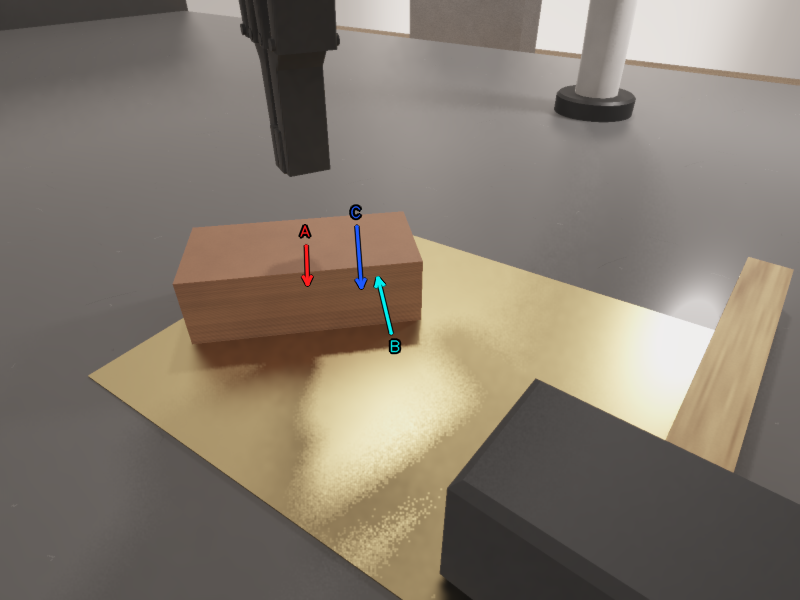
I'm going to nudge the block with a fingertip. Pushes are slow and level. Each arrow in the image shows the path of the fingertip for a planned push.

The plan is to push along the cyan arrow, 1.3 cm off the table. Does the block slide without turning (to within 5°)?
No.
